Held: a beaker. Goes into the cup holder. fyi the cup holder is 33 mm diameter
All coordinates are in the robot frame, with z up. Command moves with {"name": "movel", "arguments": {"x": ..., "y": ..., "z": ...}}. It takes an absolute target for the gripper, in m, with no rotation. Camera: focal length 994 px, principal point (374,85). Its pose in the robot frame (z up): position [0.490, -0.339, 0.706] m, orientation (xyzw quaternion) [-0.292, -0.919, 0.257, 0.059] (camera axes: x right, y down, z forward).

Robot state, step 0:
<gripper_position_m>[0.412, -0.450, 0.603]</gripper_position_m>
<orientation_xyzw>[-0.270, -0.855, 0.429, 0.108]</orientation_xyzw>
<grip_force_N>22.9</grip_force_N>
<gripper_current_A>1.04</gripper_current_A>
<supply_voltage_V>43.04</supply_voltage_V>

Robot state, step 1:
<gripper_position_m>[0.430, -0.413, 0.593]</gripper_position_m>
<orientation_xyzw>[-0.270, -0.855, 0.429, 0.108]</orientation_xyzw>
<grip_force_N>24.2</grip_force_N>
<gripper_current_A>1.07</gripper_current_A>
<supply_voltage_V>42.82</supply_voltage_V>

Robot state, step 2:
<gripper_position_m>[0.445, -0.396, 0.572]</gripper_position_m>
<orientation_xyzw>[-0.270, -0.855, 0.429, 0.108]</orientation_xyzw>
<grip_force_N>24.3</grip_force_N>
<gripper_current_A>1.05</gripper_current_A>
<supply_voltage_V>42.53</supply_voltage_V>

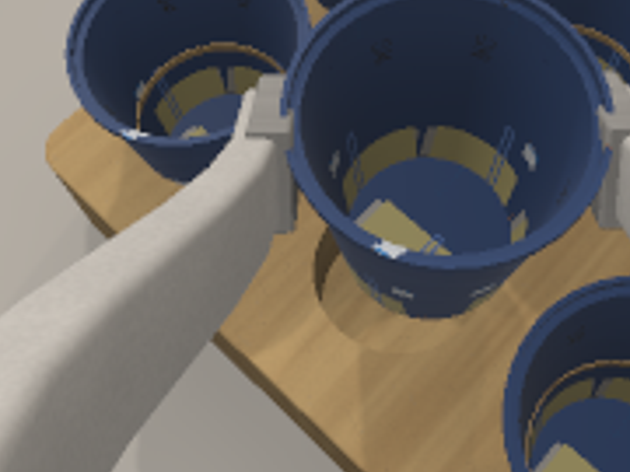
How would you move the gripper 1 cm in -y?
{"name": "movel", "arguments": {"x": 0.445, "y": -0.406, "z": 0.572}}
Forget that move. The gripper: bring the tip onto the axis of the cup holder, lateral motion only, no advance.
{"name": "movel", "arguments": {"x": 0.450, "y": -0.399, "z": 0.572}}
